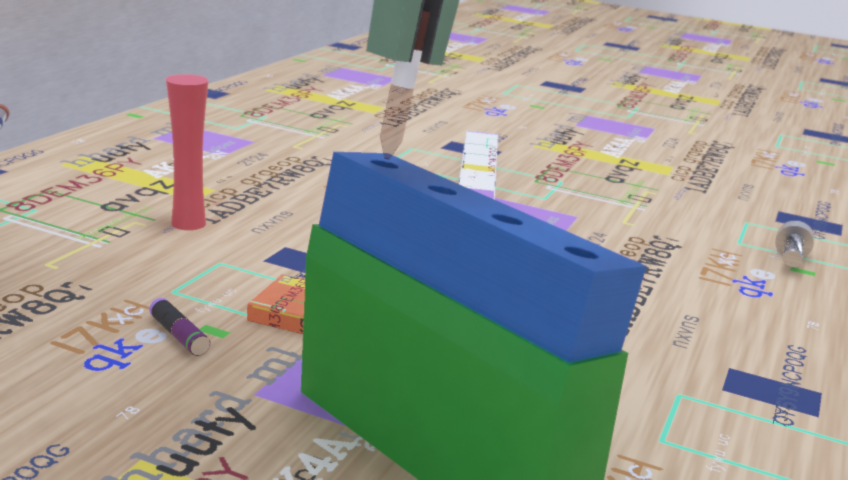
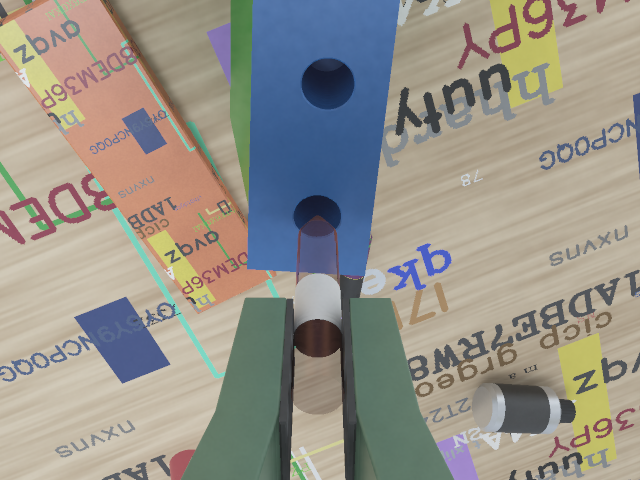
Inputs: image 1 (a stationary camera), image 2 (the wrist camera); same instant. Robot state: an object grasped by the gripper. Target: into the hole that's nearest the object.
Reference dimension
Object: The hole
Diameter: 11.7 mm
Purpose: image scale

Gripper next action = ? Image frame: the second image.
It's lined up and straight, so guide it straight in.
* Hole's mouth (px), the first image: (384, 163)
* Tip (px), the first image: (386, 158)
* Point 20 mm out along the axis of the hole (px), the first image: (395, 115)
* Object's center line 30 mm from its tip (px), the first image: (402, 85)
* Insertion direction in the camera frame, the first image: [-0.22, 0.94, 0.27]
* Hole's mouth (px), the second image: (317, 217)
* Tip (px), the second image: (317, 219)
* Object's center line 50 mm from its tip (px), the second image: (317, 358)
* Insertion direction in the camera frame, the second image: [0.00, -0.53, 0.85]
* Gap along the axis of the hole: 2 mm
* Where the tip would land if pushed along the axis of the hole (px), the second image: (317, 214)
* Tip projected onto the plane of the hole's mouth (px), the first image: (385, 164)
